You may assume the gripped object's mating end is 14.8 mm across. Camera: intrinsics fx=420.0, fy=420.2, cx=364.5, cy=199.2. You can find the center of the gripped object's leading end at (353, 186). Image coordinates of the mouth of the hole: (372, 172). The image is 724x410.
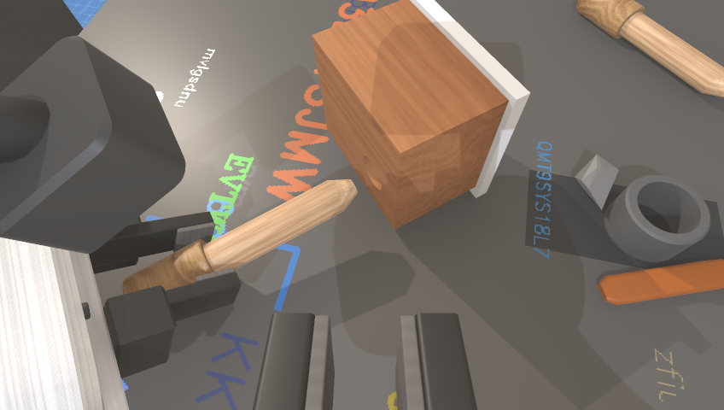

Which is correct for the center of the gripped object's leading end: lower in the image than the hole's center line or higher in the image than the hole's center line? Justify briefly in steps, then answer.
Tip at (353, 186), hole at (372, 172)
Gap along the axis ≈ 9.5 mm
Pushed straight in, it lands at (372, 176)
Its miss has a component of 3.6 px down in the image
Scale that way ≈ 2.31 px/mm
Offset = 3.6 / 2.31 = 1.6 mm
Answer: lower
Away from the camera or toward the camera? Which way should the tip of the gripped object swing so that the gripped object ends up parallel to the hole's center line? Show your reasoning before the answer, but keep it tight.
If it were straight, the gripped object would be seen about 78° from end-on
It's seen about 82° from end-on
Its rear end leans 82 - 78 = 4° away from the camera, so its tip points toward the camera
Answer: away
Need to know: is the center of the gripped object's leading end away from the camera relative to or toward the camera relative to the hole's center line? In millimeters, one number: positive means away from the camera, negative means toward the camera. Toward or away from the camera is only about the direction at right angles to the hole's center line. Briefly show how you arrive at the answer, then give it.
Tip at (353, 186), hole at (372, 172)
Gap along the axis ≈ 9.5 mm
Pushed straight in, it lands at (372, 176)
Its miss has a component of 1.2 px away from the camera
Scale that way ≈ 0.61 px/mm
Offset = 1.2 / 0.61 = 2.0 mm
Answer: +2.0
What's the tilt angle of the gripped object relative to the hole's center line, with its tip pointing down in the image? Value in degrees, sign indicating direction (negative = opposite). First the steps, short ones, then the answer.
Tip at (353, 186)
50 mm back along its center line: (247, 242)
If it were straight, that would be at (245, 239)
The difference has a component of 3.5 px down in the image
At about 2.46 px/mm, that's 3.5 / 2.46 = 1.4 mm
Its rear end leans asin(1.4 / 50) = 2° that way, so its tip points up in the image
Answer: -2
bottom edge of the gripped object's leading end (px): (357, 193)
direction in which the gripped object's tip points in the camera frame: [0.87, -0.47, 0.15]
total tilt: 4 degrees
